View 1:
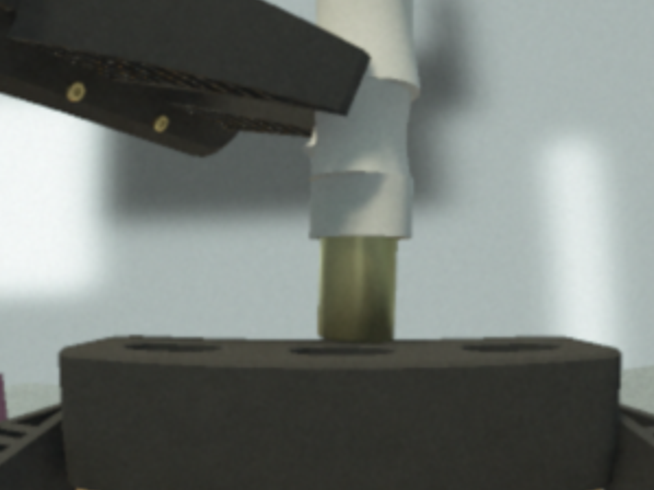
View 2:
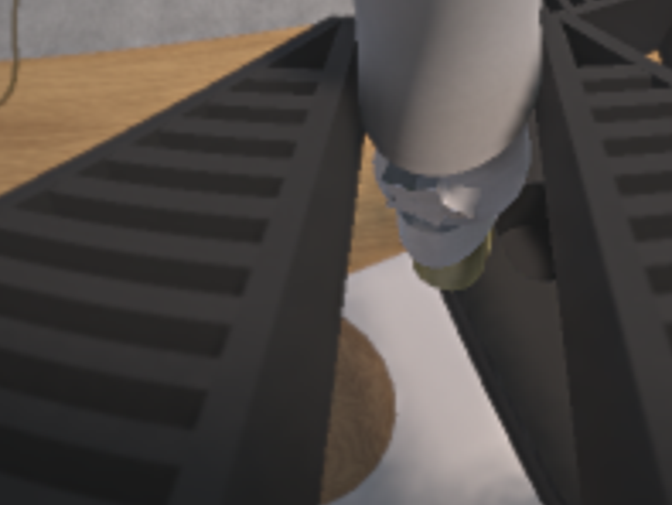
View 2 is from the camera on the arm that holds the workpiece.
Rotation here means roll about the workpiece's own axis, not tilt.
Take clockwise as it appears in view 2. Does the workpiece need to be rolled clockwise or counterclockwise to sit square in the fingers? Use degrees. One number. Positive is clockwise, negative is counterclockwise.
-17.0
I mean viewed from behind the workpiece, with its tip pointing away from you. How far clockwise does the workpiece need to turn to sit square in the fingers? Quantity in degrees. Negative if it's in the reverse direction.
-17.0
